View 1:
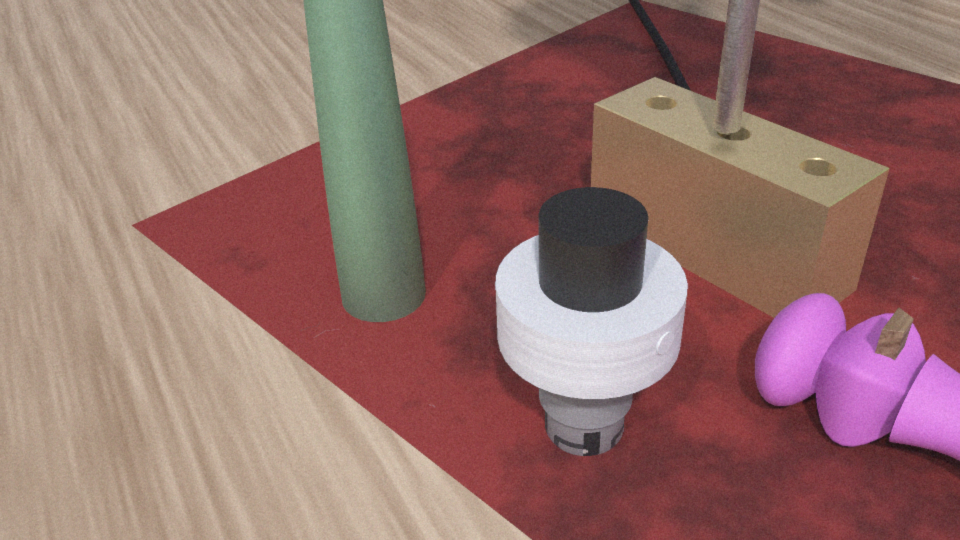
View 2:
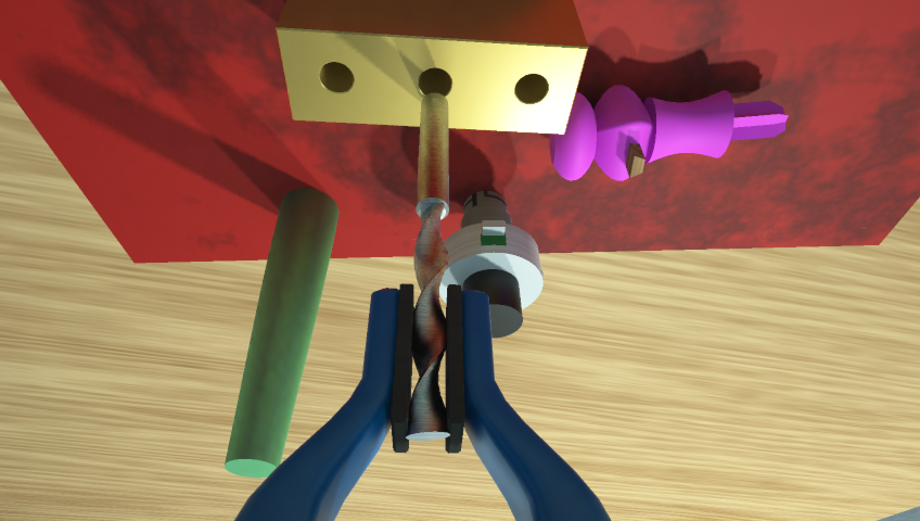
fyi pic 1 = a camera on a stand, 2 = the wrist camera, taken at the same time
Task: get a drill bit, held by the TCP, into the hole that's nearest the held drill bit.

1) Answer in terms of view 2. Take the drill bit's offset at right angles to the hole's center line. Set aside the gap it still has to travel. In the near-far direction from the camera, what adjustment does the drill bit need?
Move it nearer the camera.
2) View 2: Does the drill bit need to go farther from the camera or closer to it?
Closer to the camera, by 3.8 mm.
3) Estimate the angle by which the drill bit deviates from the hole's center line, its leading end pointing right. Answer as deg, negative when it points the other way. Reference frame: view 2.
0
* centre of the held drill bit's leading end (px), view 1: (725, 129)
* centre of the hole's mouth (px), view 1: (734, 132)
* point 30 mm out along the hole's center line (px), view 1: (751, 13)
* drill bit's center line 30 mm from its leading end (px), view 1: (743, 7)
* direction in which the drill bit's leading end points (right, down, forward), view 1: [0.04, 0.80, 0.60]
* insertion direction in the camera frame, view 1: [0.04, 0.80, 0.60]
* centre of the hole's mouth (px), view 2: (435, 83)
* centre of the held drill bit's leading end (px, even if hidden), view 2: (434, 103)
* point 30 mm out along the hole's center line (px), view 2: (433, 164)
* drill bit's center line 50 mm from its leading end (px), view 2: (431, 259)
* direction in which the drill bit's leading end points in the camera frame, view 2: [-0.01, -0.77, 0.64]
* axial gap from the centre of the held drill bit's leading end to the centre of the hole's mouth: 2.3 mm
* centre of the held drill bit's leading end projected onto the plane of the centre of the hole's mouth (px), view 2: (434, 97)
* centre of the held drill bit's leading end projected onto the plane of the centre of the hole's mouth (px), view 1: (724, 137)
